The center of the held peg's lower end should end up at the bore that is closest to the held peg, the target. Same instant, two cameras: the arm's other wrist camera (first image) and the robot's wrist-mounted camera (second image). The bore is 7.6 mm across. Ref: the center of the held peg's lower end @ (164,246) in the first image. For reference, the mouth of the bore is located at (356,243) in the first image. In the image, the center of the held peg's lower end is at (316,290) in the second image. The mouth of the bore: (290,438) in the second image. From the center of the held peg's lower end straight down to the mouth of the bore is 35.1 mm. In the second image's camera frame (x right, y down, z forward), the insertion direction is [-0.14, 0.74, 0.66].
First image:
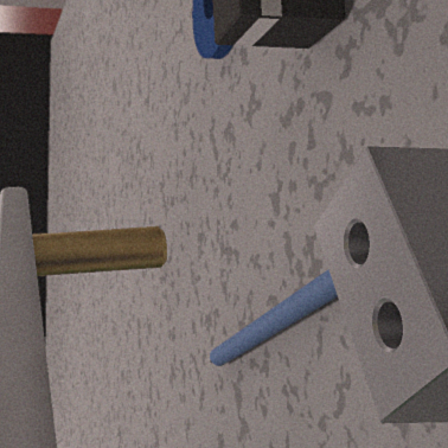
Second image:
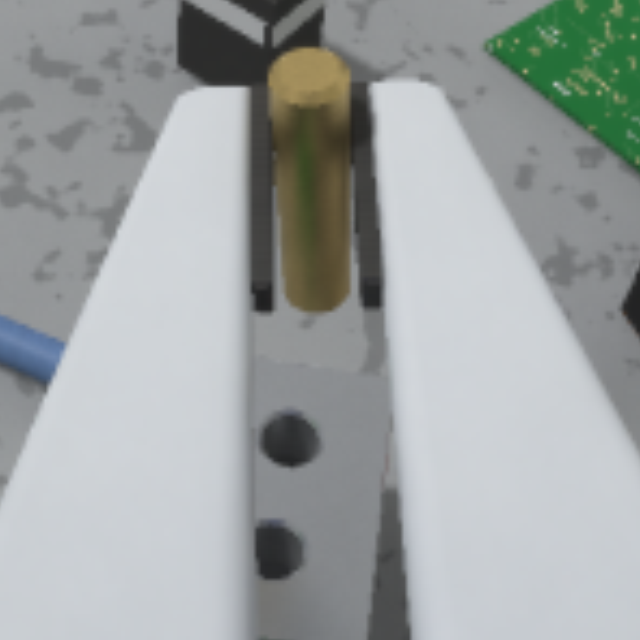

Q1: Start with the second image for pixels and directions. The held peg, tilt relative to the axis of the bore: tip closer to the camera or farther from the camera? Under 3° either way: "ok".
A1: ok
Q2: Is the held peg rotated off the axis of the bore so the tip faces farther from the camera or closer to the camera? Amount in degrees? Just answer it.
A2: Farther, 1°
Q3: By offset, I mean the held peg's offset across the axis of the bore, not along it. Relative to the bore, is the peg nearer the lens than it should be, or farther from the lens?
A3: Nearer
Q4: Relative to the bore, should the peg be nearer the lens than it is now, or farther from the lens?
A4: Farther
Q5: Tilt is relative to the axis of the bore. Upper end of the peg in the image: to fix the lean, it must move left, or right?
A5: right
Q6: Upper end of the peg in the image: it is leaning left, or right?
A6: left
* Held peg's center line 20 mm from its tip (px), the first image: (46,254)
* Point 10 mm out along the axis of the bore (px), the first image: (302,242)
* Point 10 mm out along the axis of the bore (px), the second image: (296,399)
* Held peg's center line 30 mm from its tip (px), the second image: (310,94)
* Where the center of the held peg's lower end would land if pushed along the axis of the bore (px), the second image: (291,448)
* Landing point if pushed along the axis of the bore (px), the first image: (359,248)
